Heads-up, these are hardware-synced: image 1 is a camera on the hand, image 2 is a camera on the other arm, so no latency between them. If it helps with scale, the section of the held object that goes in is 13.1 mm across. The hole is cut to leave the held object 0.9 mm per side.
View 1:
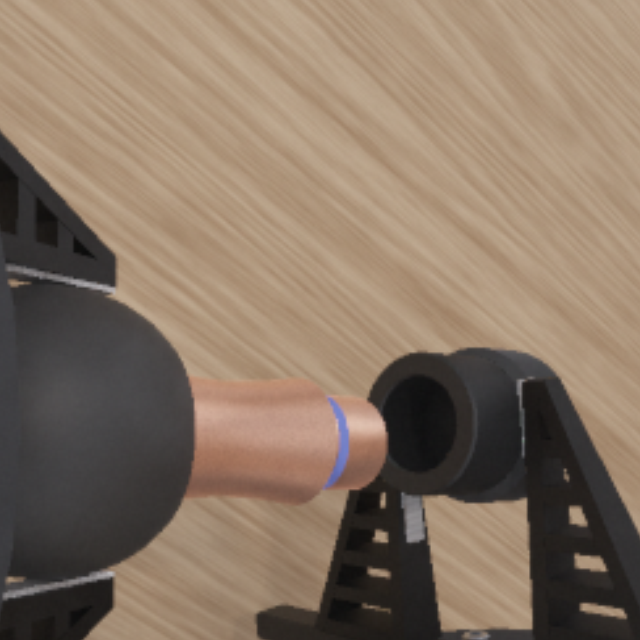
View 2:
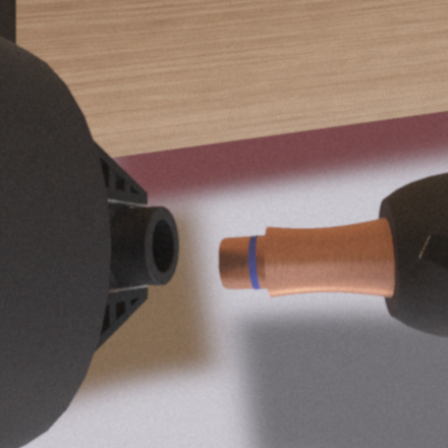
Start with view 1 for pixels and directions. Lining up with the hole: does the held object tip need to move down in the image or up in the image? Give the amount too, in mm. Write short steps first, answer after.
Tip at [354, 443], hole at [415, 424]
Gap along the axis ≈ 18.1 mm
Pushed straight in, it lands at [439, 443]
Its miss has a component of 19.3 px down in the image
Scale that way ≈ 6.53 px/mm
Offset = 19.3 / 6.53 = 3.0 mm
Final answer: 3.0 mm up

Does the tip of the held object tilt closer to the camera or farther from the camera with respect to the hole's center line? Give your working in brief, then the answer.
If it were straight, the held object would be seen about 44° from end-on
It's seen about 47° from end-on
Its tail end leans 47 - 44 = 3° farther from the camera, so its tip points closer to the camera
Final answer: Closer

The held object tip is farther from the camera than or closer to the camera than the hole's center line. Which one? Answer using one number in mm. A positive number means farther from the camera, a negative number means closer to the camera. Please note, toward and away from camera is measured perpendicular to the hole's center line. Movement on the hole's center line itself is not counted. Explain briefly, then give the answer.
View 1: tip at [354, 443], hole at [415, 424]
View 2: tip at [224, 263], hole at [164, 245]
Let g be the gap along the axis, d the offset away from view 1's camera, and s the offset downward in view 1
s ≈ 3.0 mm
In view 1 it looks 8.1 mm out along the axis: 0.64 g + 0.76 d - 0.01 s = 8.1
In view 2 it looks 15.2 mm out along the axis: 0.91 g - 0.42 s = 15.2
Solving: g = 18.1 mm, d = -4.5 mm
Final answer: -4.5

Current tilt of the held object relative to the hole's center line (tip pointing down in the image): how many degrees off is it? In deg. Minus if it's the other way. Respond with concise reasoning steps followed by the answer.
Tip at [354, 443]
30 mm back along its center line: [175, 436]
If it were straight, that would be at [182, 443]
The difference has a component of 6.4 px up in the image
At about 8.15 px/mm, that's 6.4 / 8.15 = 0.8 mm
Its tail end leans asin(0.8 / 30) = 2° that way, so its tip points down in the image
Final answer: +2
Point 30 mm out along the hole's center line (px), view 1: [269, 421]
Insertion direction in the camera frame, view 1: [0.82, 0.01, 0.57]
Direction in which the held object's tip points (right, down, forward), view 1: [0.85, 0.03, 0.53]
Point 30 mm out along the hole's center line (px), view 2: [274, 245]
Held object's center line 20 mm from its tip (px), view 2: [309, 260]
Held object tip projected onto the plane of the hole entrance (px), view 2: [160, 262]

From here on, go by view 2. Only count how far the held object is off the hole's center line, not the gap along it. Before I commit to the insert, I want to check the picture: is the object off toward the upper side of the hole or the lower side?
It's off toward the lower side in the picture.

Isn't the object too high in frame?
No
